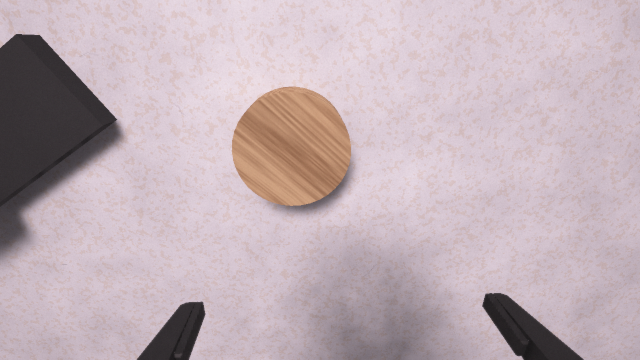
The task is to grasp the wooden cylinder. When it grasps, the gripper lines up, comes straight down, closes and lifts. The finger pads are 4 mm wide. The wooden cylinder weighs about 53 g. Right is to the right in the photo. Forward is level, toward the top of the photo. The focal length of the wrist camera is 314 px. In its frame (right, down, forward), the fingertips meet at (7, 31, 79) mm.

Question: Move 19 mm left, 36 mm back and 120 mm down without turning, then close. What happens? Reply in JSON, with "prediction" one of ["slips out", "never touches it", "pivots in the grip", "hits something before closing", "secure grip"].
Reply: {"prediction": "never touches it"}
